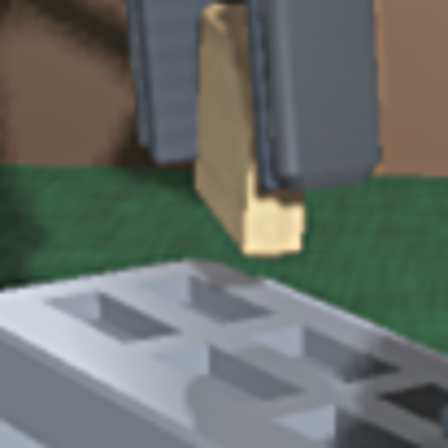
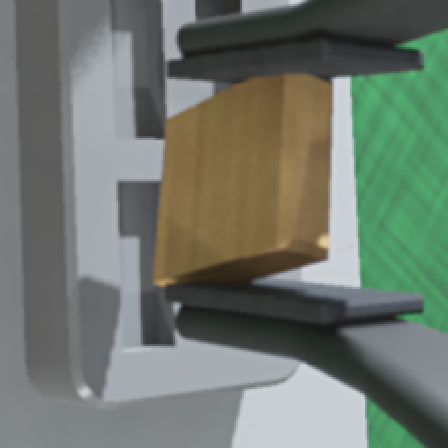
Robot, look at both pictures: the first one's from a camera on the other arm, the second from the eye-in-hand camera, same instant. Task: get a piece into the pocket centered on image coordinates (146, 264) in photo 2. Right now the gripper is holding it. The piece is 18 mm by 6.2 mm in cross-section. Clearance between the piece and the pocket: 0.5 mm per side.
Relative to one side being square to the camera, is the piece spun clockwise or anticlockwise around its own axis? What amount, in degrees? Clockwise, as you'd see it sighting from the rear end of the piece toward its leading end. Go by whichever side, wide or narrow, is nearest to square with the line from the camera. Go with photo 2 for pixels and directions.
30° clockwise
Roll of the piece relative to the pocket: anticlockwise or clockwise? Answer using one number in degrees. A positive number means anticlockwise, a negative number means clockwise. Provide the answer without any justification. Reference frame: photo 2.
-14
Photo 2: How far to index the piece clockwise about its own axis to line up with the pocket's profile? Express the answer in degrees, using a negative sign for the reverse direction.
-14
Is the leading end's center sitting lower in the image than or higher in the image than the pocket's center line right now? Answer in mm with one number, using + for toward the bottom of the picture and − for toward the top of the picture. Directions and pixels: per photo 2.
-6
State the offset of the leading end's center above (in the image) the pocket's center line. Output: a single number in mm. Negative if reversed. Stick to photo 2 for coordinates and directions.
6
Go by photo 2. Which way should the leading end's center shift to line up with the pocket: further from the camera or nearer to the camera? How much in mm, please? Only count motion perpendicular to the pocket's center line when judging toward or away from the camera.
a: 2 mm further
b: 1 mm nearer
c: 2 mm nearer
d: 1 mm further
a
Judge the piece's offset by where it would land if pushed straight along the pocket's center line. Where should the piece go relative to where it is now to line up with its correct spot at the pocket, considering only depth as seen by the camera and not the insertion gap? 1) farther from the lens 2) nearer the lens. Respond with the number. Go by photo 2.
1
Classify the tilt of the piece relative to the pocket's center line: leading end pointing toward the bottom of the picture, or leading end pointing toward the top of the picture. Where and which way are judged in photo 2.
Down
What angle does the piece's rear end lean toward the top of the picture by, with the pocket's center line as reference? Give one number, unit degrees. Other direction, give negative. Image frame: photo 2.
9
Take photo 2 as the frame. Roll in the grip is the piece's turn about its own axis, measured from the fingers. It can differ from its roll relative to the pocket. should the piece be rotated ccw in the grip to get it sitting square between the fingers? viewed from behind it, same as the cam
yes
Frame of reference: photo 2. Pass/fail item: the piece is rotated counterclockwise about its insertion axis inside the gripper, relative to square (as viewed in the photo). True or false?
False
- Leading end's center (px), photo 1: (245, 225)
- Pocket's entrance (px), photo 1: (204, 298)
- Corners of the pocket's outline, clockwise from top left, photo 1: (134, 283), (188, 274), (278, 314), (222, 324)
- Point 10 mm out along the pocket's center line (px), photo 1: (200, 210)
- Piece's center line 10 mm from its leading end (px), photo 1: (250, 137)
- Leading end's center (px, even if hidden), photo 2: (178, 207)
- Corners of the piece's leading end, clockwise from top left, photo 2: (167, 131), (200, 141), (190, 285), (155, 277)
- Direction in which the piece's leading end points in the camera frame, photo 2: [-0.60, 0.24, 0.77]
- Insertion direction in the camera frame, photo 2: [-0.62, 0.08, 0.78]
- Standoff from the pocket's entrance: 9 mm
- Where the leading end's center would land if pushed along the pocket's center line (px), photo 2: (129, 211)
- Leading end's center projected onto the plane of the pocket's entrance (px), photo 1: (248, 308)
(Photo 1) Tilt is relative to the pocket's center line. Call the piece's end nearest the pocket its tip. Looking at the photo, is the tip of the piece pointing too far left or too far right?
It's pointing too far left.
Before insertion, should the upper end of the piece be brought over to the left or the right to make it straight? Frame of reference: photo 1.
left
